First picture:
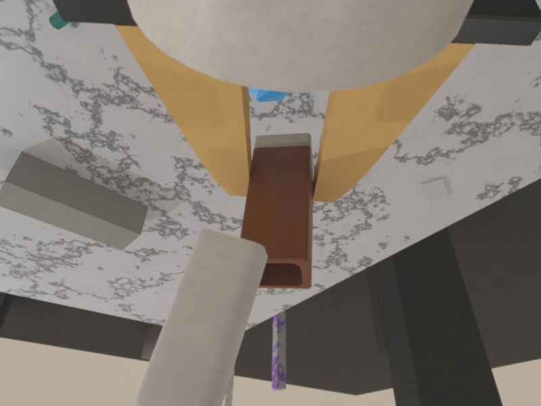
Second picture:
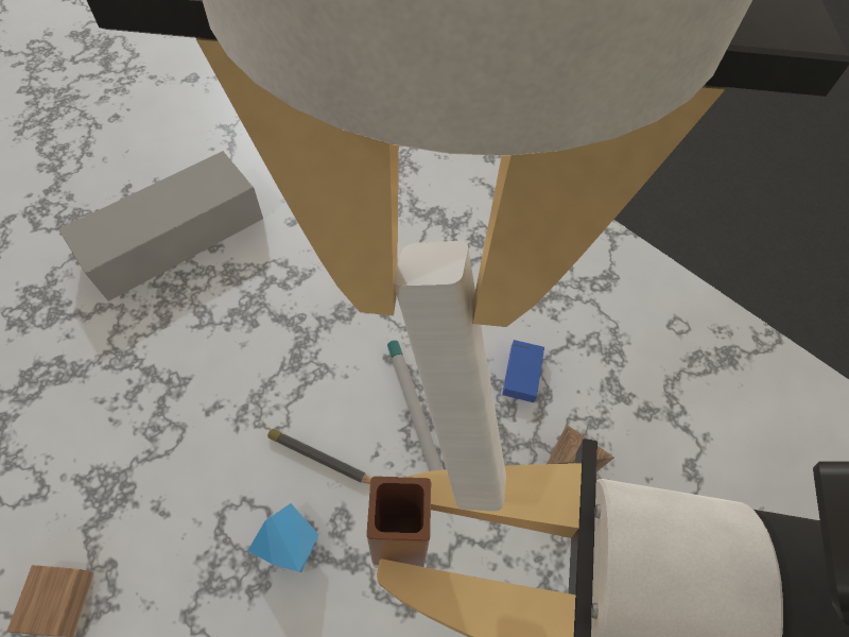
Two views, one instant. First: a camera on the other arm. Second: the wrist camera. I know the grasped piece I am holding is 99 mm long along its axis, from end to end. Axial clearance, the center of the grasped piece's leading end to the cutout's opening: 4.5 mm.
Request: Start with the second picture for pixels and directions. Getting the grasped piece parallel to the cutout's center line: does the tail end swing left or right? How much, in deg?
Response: 15.7 degrees right
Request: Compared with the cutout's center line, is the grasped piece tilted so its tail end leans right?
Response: No
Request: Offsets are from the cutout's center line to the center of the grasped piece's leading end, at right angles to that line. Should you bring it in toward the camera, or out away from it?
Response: In toward the camera
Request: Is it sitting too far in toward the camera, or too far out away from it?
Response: Too far out away from it
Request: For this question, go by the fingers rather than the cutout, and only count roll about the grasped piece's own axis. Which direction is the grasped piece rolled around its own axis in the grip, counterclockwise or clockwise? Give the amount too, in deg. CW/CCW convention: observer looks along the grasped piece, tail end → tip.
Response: 5.3 degrees clockwise
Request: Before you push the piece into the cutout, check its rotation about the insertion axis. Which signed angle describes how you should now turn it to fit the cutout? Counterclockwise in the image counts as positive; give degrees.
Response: +7.5°
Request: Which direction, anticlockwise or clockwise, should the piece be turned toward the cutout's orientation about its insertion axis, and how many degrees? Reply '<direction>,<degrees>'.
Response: anticlockwise,7.5
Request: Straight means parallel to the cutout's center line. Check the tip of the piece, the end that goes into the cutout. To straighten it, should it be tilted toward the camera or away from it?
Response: Away from it
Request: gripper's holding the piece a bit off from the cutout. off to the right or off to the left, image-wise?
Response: to the right
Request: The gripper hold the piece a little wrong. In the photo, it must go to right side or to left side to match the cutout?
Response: Left side
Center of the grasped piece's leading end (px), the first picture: (235, 243)
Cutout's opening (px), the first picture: (275, 275)
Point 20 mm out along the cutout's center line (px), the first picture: (270, 339)
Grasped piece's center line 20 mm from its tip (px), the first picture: (208, 322)
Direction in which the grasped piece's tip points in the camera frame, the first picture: [0.29, -0.90, 0.32]
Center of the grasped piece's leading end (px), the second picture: (481, 488)
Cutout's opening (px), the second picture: (399, 507)
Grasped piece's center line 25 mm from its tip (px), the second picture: (471, 446)
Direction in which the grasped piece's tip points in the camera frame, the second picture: [0.18, 0.73, 0.66]
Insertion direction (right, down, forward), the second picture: [-0.04, 0.54, 0.84]
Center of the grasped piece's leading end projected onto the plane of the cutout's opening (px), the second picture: (479, 492)
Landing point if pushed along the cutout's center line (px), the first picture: (237, 228)
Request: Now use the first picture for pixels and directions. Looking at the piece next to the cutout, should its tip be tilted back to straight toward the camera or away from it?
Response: Its tip should be tilted back away from the camera.
